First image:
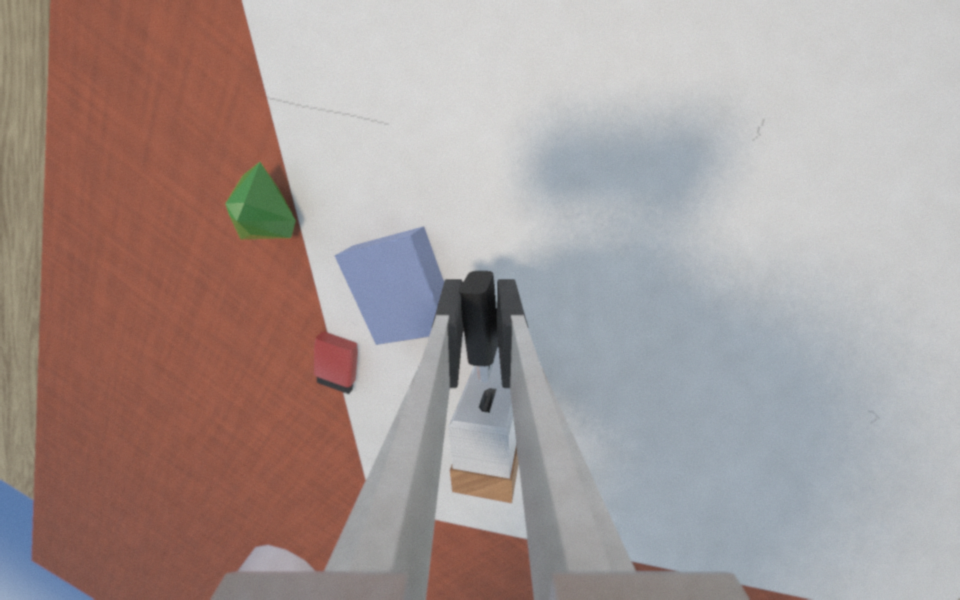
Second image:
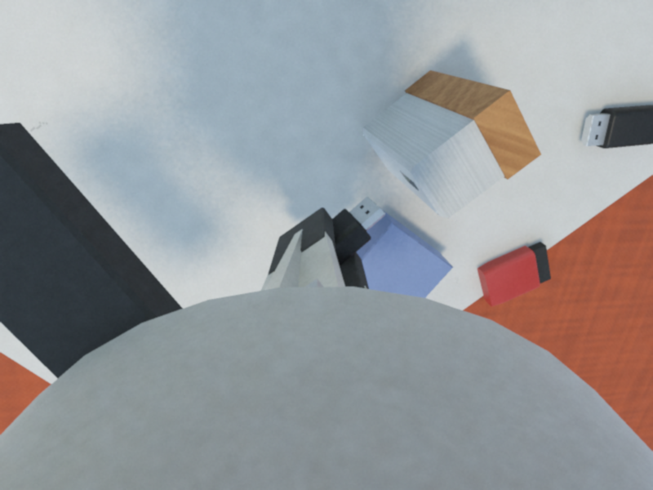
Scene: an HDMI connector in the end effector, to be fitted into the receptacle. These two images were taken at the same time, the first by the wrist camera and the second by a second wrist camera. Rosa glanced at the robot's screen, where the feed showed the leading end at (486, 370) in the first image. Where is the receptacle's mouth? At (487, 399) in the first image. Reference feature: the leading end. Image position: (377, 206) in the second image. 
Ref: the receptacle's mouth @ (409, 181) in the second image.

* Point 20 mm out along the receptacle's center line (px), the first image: (485, 359)
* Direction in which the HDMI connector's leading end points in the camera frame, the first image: [0.09, 0.87, 0.49]
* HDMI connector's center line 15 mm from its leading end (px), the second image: (345, 233)
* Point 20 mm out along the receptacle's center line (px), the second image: (364, 215)
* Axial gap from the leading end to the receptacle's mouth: 14.4 mm
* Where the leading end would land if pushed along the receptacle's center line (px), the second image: (409, 181)
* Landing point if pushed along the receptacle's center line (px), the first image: (487, 399)

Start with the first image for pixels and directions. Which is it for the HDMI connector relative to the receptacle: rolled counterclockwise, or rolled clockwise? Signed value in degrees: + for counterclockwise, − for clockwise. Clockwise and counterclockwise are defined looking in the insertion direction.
1

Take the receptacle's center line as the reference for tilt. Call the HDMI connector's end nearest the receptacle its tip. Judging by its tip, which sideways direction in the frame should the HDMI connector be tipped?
Left

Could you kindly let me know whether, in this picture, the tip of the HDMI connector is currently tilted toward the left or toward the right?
The tip is tilted toward the right.

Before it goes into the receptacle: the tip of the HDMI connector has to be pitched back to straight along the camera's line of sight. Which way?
Toward the lens

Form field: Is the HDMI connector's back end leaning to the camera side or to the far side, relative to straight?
The back end leans 4° to the camera side.

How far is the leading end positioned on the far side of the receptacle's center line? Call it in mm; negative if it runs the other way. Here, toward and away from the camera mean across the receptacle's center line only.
0.3
